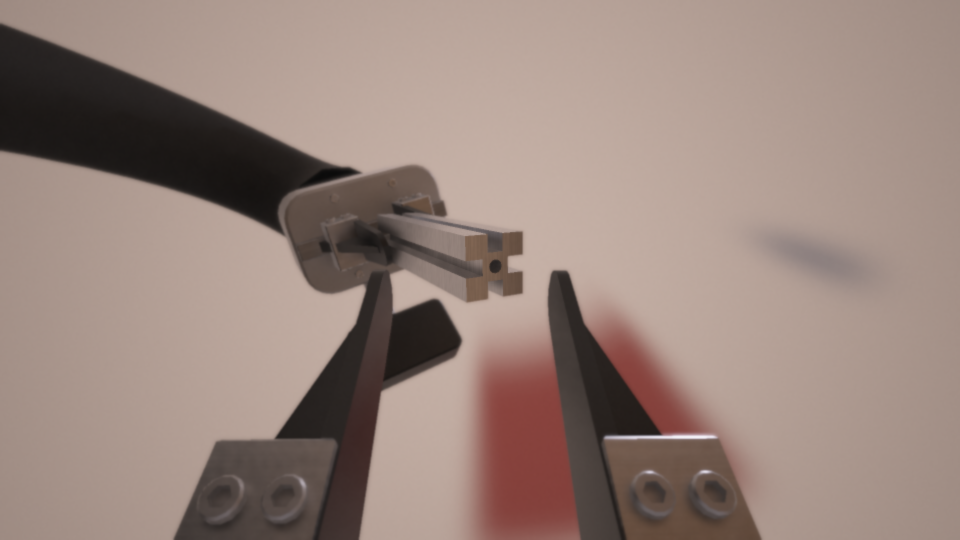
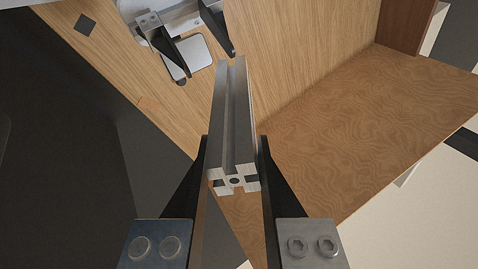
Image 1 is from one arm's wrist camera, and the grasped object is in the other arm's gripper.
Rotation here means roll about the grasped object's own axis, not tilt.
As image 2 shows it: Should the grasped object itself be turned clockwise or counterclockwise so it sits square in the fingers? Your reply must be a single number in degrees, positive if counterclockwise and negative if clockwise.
-13

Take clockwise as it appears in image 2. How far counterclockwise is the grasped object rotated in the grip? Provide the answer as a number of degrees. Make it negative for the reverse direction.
13

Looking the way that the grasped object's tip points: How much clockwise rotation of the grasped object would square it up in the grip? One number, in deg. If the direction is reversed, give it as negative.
13

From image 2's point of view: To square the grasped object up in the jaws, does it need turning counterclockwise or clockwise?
Clockwise
